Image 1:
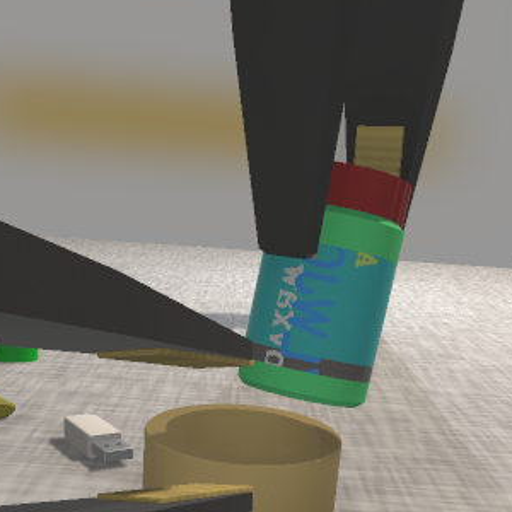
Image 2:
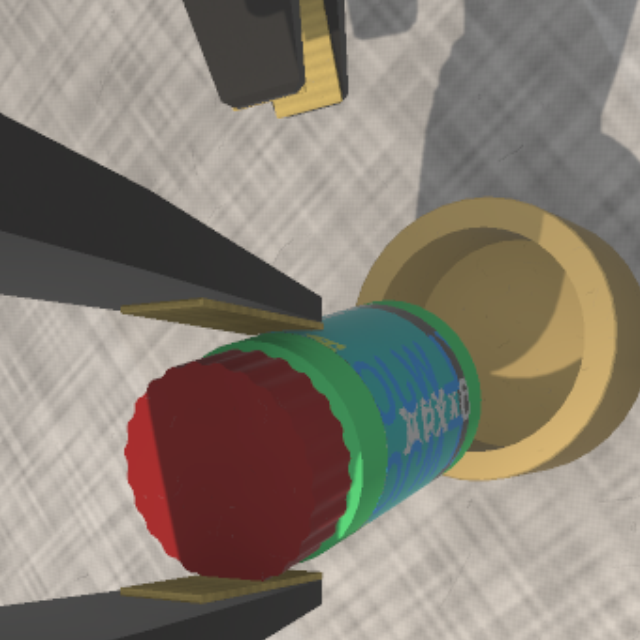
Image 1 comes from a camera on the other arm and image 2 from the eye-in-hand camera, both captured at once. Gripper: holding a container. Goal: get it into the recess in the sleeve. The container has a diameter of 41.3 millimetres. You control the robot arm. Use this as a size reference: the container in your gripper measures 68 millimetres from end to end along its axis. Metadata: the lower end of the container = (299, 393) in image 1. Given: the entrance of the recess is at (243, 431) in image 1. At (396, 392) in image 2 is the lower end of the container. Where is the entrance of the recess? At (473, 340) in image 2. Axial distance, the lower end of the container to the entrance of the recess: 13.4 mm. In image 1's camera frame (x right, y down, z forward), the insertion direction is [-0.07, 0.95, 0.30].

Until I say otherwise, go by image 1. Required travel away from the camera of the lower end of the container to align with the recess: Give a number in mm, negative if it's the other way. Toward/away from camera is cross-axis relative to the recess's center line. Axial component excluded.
-2.1
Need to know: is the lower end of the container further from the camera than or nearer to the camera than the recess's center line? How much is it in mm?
Further, 2.1 mm
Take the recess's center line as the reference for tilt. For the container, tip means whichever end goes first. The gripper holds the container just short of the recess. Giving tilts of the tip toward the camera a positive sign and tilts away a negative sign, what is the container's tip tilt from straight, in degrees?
+9°
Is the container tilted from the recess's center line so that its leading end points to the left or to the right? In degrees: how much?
Left, 7°
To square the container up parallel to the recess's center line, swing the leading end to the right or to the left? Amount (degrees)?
Right, 7°
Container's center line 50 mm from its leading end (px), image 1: (334, 236)
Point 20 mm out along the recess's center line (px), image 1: (248, 370)
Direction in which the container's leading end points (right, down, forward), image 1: [-0.20, 0.97, 0.15]
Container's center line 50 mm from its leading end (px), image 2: (274, 449)
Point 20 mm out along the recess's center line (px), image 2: (436, 336)
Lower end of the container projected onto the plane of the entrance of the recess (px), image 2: (422, 392)
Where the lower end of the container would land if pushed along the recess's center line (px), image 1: (295, 433)
